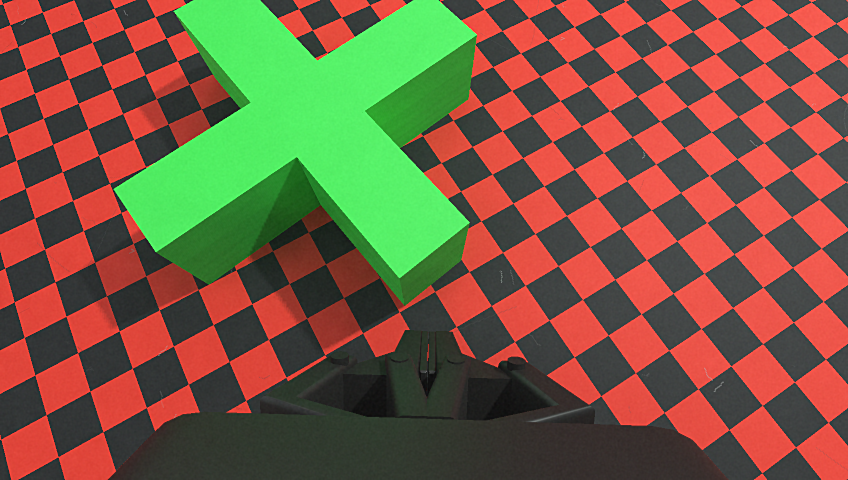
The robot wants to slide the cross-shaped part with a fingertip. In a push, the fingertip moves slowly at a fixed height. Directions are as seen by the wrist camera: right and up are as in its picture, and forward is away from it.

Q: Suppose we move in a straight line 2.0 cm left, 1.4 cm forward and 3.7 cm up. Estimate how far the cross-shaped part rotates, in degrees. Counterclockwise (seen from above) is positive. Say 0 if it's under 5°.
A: 0
